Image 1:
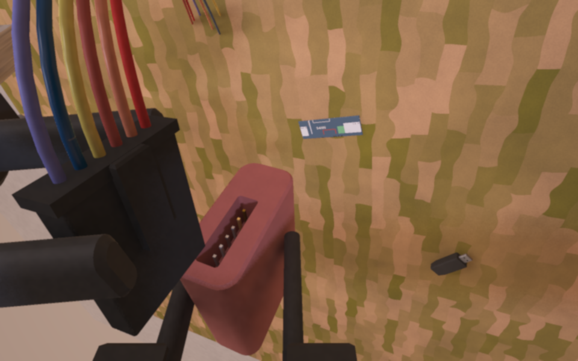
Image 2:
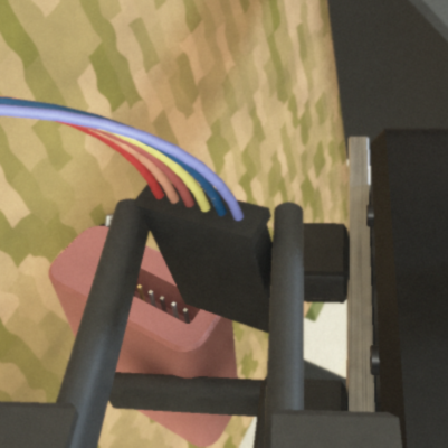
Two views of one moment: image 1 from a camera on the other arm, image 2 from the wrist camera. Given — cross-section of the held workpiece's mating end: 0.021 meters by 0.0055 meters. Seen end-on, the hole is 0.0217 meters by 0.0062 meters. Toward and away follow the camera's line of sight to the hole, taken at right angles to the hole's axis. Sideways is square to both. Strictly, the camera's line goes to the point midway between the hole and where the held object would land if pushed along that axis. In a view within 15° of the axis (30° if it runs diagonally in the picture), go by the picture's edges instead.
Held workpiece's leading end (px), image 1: (164,281)
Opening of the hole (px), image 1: (229,228)
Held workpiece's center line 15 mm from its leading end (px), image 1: (139,223)
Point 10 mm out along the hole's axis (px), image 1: (221,202)
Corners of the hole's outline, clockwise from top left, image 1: (239,195), (259,201), (217,268), (194,260)
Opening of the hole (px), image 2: (155,290)
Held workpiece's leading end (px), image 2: (237,307)
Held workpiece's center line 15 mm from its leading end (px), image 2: (218,259)
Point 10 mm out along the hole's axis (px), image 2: (148,262)
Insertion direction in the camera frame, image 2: [0.00, 0.76, 0.65]
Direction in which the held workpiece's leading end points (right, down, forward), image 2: [0.17, 0.76, 0.62]
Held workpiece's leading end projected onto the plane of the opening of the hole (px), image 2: (239,335)
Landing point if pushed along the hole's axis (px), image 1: (178,303)

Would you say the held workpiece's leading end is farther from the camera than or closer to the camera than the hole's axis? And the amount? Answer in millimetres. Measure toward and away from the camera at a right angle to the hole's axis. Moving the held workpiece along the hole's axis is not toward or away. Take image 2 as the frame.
14 mm closer

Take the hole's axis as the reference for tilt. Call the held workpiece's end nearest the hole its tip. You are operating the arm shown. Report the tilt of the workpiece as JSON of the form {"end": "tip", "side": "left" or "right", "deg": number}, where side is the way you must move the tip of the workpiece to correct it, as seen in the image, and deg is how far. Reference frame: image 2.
{"end": "tip", "side": "left", "deg": 9}

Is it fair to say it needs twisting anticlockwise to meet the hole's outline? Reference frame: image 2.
No

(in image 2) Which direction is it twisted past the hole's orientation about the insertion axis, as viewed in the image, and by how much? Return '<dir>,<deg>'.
counterclockwise,3

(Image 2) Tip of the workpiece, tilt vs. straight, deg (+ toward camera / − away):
4°

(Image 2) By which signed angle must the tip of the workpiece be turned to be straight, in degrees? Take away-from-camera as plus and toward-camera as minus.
+4°

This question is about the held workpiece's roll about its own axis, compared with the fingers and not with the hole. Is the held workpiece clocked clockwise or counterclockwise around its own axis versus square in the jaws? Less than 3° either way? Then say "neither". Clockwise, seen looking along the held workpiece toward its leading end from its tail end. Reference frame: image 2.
Clockwise

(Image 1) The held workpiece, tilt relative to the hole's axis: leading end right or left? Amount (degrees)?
5° left

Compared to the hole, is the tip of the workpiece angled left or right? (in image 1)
Left.

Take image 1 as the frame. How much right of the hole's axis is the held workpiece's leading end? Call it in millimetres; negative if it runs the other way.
-17

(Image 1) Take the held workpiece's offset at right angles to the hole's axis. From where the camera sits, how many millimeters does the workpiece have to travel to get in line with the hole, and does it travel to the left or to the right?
17 mm, to the right
